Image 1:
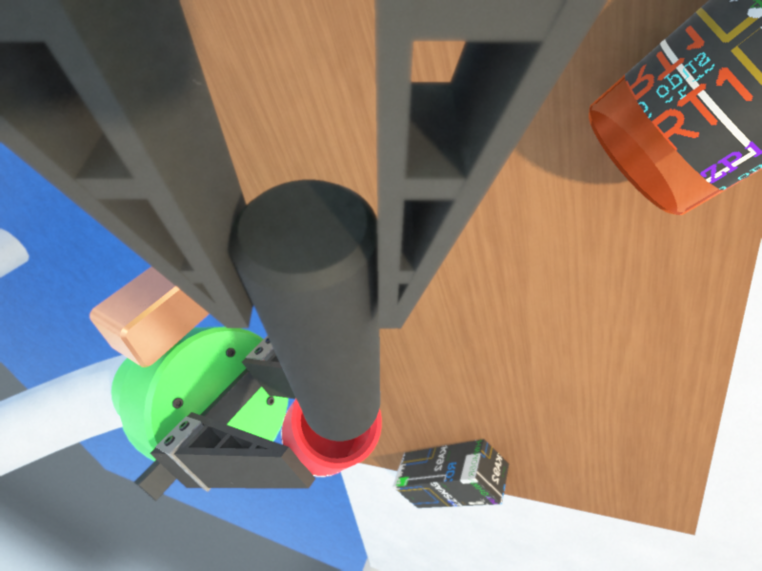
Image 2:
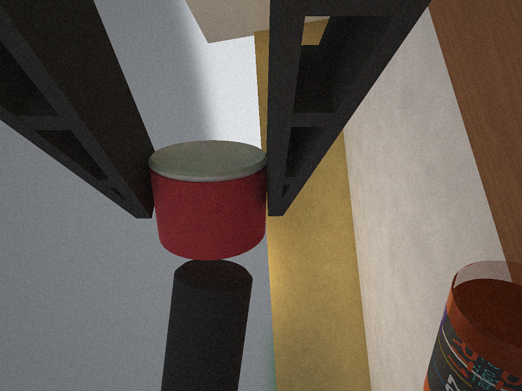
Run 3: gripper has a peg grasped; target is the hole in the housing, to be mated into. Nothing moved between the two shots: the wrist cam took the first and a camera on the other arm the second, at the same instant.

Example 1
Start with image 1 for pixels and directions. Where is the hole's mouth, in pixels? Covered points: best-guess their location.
(338, 418)
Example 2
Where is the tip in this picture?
(342, 403)
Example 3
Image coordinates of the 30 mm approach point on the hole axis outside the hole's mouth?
(364, 396)
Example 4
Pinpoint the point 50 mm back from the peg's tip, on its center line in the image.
(325, 328)
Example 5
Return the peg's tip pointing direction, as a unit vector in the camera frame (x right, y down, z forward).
[0.00, 0.57, 0.82]
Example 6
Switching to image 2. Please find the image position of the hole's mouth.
(213, 228)
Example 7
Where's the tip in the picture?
(215, 268)
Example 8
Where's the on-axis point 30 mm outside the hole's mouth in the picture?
(217, 301)
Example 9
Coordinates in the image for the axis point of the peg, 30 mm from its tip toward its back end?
(204, 356)
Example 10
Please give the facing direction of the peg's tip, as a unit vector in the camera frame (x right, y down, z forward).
[0.13, -0.99, -0.08]
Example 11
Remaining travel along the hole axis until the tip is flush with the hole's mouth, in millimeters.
13 mm
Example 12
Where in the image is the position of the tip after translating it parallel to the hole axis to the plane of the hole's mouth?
(213, 233)
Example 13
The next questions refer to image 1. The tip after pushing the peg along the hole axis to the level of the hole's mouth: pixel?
(332, 412)
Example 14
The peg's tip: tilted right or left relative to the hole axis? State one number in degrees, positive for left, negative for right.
-19.9
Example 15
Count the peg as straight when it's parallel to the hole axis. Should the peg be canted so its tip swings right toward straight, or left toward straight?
Left
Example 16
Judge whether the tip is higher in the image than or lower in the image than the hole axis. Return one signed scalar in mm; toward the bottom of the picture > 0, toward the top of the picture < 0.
-2
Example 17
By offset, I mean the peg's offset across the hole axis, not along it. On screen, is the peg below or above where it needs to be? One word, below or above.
above
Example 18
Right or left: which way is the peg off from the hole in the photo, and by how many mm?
Left, 2 mm
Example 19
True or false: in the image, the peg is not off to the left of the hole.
False
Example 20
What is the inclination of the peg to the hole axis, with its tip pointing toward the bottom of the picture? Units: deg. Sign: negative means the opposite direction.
5.1
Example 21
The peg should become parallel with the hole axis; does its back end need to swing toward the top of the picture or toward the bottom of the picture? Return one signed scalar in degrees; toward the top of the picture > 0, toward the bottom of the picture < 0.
-5.1
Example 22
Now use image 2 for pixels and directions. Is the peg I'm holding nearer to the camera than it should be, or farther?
It's nearer than it should be.
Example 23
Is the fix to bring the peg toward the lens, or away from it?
Away from the lens, 3 mm.
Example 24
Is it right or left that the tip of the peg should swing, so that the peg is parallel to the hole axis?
Left
